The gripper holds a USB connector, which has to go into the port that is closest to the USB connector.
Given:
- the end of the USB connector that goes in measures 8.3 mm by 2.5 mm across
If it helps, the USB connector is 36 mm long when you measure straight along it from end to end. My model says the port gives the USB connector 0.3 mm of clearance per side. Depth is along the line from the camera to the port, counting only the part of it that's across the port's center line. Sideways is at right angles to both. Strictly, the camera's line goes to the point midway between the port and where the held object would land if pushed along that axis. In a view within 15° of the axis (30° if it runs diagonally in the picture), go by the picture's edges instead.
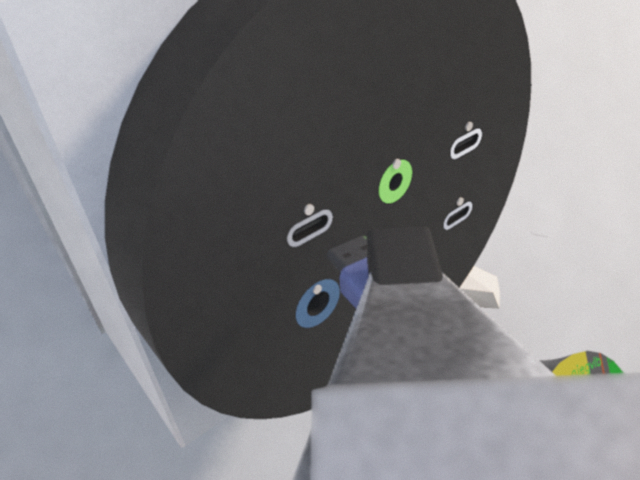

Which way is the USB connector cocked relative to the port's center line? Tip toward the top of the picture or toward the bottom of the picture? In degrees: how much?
Up, 7°
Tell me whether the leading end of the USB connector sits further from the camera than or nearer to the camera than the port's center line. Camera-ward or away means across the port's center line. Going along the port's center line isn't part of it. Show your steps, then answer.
Tip at (345,247), port at (310,228)
Gap along the axis ≈ 10.0 mm
Pushed straight in, it lands at (310,223)
Its miss has a component of 2.4 px nearer to the camera
Scale that way ≈ 3.5 px/mm
Offset = 2.4 / 3.5 = 0.7 mm
So: Nearer
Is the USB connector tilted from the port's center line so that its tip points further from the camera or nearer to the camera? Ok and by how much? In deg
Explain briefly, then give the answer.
Tip at (345,247)
10 mm back along its center line: (379,278)
If it were straight, that would be at (386,274)
The difference has a component of 3.4 px nearer to the camera
At about 3.26 px/mm, that's 3.4 / 3.26 = 1.0 mm
Its rear end leans asin(1.0 / 10) = 6° that way, so its tip points further from the camera
So: Further, 6°
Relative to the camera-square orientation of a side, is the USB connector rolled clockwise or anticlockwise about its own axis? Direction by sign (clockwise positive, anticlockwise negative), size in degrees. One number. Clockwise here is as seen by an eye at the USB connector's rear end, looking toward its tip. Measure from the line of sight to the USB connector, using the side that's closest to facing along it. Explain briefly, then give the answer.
Across its tip, its midline runs from (325,255) to (365,238)
Square to the camera, that would run from (329,264) to (362,230)
So it's rolled about 32° clockwise
So: 32
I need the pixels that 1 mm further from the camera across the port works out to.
3.5
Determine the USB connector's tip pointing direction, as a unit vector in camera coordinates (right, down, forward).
[-0.49, -0.50, 0.71]
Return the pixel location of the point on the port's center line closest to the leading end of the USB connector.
(345,252)
